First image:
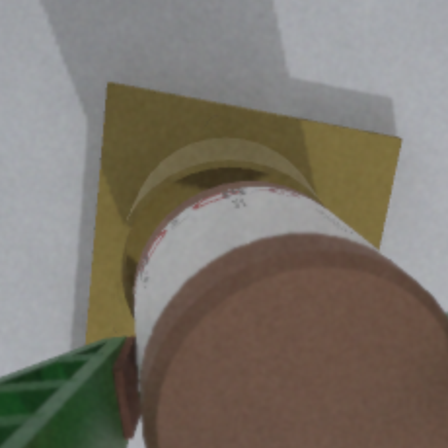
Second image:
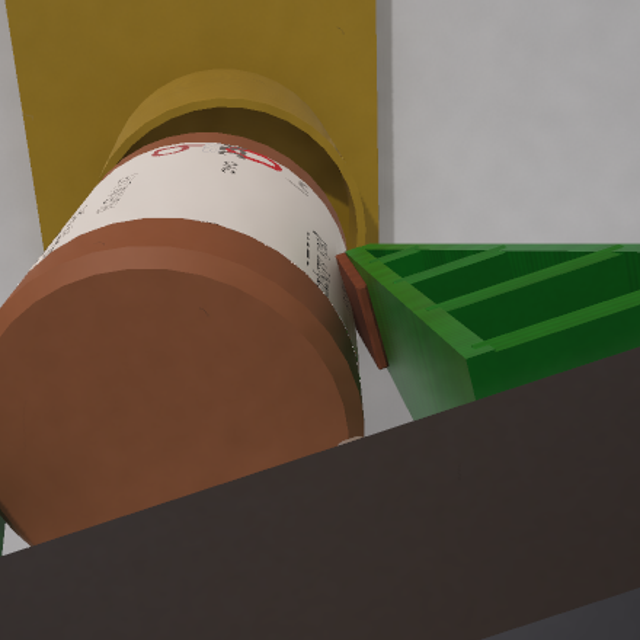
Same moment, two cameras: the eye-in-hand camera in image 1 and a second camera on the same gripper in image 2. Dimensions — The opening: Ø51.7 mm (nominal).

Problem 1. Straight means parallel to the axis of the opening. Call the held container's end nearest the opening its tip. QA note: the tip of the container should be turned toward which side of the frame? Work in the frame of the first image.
Right
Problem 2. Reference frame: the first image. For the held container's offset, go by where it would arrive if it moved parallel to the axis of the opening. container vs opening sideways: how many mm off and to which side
3 mm, right
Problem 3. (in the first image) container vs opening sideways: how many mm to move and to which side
3 mm, left
